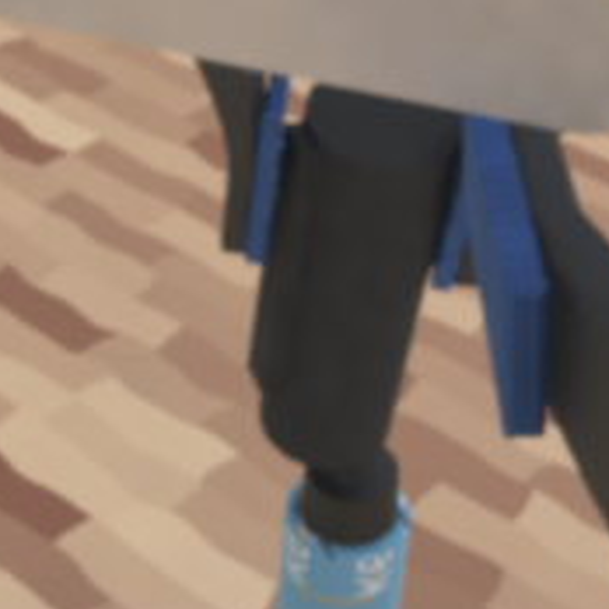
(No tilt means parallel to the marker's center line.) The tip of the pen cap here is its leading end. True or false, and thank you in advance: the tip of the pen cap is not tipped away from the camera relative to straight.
False
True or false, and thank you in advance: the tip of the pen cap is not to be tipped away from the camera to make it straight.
True
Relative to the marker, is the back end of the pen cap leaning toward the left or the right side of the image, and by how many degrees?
Toward the right side, 4 degrees
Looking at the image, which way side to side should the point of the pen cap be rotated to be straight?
Right
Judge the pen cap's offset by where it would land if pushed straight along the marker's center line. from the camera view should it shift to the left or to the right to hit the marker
to the right
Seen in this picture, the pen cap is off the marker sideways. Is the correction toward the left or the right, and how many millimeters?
Toward the right, 4.3 mm
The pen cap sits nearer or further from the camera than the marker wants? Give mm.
Further, 2.3 mm.
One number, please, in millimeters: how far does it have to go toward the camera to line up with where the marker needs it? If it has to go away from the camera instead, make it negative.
+2.3 mm
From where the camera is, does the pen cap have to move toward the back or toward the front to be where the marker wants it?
front
